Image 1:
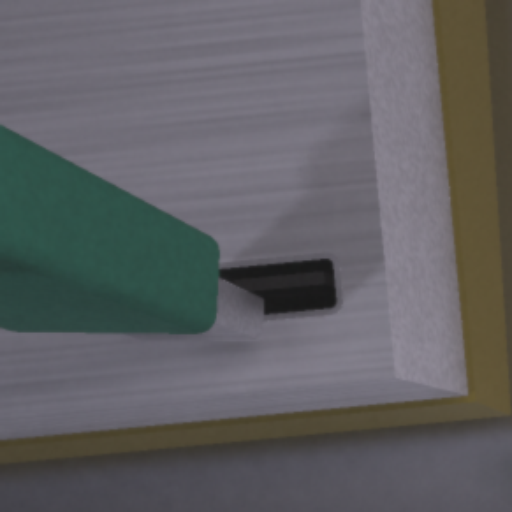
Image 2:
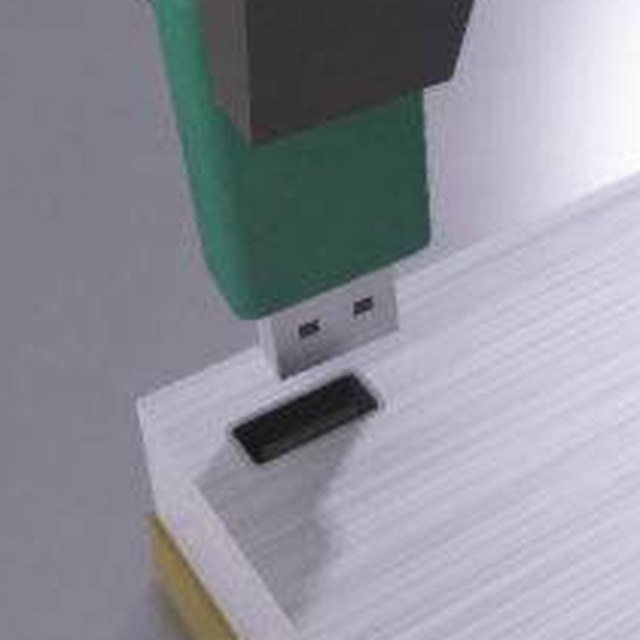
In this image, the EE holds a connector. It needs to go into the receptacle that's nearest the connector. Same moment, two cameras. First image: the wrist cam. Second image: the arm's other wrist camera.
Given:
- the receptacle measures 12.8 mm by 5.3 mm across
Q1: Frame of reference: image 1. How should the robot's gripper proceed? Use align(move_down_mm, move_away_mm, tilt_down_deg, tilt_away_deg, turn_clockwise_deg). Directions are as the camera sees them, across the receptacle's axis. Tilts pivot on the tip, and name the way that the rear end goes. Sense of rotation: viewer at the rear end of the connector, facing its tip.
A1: align(-5.1, -3.2, 5, 2, -5)
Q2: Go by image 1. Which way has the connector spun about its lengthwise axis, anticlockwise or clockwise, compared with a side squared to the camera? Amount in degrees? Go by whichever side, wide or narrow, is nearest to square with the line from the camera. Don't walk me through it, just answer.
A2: 22° anticlockwise
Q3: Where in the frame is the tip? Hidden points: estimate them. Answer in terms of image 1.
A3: [203, 319]
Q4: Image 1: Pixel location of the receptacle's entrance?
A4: [275, 288]
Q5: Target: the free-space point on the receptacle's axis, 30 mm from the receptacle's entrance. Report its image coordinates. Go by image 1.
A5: [14, 200]
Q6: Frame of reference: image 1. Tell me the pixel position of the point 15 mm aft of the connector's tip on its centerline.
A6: [89, 274]
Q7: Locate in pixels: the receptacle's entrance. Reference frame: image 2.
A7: [305, 418]
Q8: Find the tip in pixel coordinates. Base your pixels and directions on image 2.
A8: [330, 340]
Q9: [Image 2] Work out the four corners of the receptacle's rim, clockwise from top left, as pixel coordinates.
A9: [229, 430], [351, 371], [381, 407], [257, 468]
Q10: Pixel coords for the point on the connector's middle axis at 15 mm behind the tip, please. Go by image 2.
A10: [316, 230]
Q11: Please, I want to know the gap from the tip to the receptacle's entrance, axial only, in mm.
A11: 4.2
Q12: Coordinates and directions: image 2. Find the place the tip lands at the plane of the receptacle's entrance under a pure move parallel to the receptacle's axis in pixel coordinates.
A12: [332, 371]
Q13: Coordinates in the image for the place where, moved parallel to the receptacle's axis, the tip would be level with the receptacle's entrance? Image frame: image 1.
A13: [232, 327]
